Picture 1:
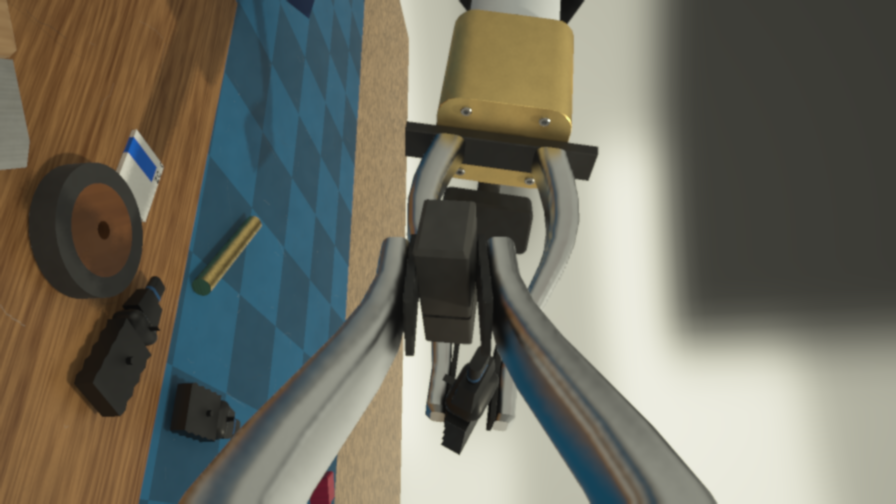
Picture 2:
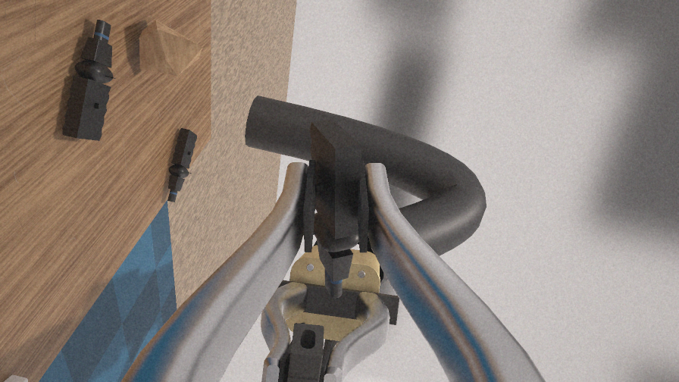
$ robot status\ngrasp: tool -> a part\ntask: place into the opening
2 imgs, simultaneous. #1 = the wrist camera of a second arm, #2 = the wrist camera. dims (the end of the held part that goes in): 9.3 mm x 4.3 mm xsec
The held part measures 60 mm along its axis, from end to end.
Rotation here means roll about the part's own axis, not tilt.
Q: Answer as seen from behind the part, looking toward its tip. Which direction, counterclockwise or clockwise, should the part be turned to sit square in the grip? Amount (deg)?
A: clockwise, 21 degrees
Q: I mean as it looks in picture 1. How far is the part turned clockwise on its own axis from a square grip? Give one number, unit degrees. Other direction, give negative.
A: 21
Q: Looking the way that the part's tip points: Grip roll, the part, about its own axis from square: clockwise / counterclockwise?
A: counterclockwise
